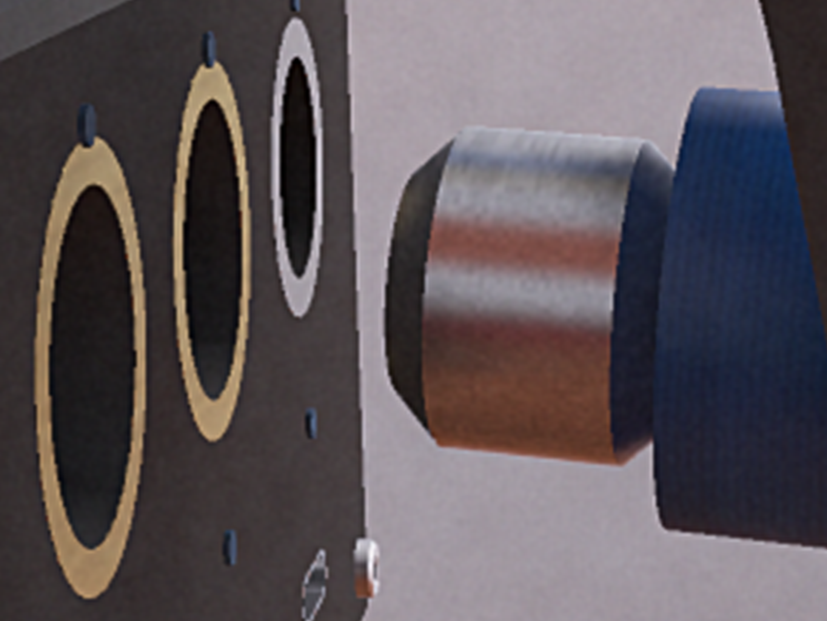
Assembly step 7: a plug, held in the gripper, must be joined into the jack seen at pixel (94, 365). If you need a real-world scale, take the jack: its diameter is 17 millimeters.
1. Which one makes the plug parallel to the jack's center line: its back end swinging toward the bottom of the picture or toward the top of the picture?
Up

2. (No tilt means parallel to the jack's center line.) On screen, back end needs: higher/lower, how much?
Higher, 5°

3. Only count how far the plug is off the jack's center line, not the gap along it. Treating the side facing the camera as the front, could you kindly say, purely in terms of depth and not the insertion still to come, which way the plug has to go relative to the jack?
Toward the front

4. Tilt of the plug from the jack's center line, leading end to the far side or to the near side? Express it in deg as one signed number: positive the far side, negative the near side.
4

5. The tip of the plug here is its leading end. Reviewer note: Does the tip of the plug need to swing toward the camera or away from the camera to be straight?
The tip needs to swing 4° toward the camera.

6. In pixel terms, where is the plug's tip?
[410, 282]

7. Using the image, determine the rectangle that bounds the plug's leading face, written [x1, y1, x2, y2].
[384, 171, 434, 393]

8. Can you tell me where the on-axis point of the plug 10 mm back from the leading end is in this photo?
[605, 300]

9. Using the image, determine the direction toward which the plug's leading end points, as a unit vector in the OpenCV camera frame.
[-0.95, -0.07, 0.32]

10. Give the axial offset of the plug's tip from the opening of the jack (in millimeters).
12.5

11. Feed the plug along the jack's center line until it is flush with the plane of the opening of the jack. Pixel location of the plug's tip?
[171, 282]
